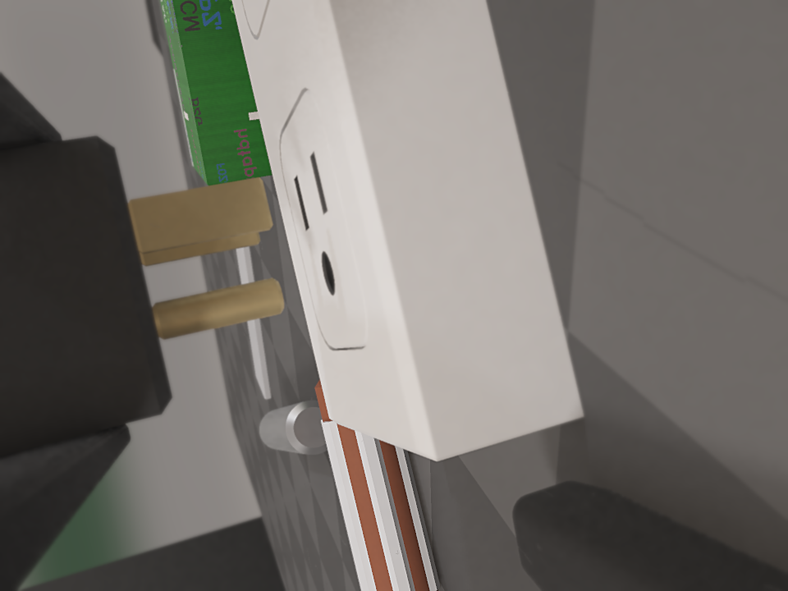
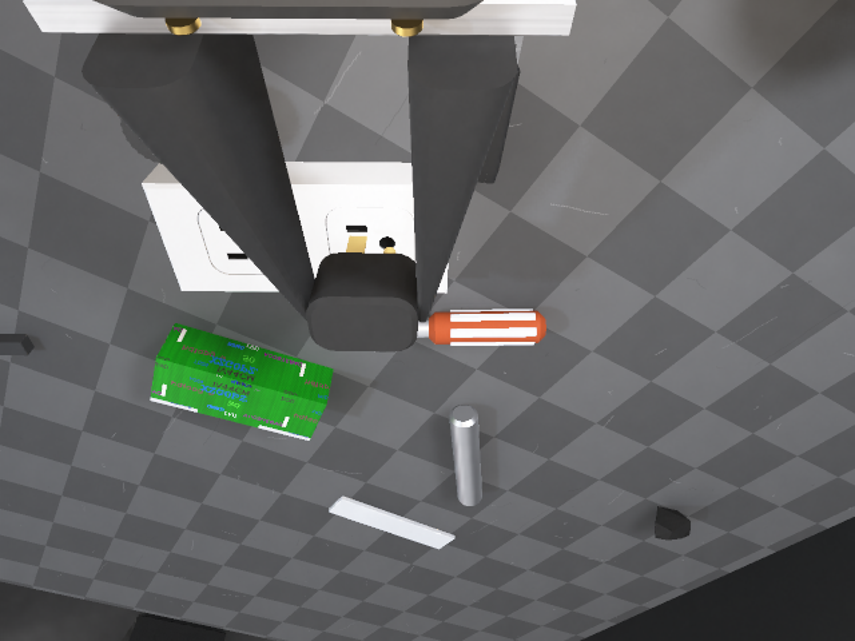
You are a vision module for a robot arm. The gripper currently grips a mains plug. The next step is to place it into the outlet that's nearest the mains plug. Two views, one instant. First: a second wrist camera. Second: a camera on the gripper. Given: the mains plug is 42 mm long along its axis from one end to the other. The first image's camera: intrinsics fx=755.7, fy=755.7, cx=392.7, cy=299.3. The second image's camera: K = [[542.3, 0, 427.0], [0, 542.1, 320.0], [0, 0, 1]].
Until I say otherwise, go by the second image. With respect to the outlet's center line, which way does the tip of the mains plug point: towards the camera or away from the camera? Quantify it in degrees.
0°
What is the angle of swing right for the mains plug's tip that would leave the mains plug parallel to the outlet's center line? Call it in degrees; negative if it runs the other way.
0
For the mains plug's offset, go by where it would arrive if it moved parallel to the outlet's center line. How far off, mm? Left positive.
-1 mm
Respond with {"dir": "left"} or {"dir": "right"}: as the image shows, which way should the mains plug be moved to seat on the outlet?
{"dir": "left"}
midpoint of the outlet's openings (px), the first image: (318, 230)
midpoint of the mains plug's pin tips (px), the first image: (269, 251)
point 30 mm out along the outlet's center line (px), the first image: (83, 276)
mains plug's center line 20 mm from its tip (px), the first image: (110, 283)
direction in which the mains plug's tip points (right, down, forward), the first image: [0.93, -0.22, 0.30]
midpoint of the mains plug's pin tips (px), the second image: (373, 251)
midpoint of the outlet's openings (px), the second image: (371, 243)
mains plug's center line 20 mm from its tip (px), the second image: (368, 284)
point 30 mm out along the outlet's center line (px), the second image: (363, 292)
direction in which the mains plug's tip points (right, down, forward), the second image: [0.01, -0.66, 0.76]
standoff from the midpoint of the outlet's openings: 7 mm
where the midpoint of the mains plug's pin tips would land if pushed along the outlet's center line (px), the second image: (375, 241)
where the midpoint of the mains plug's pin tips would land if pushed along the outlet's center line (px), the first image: (322, 240)
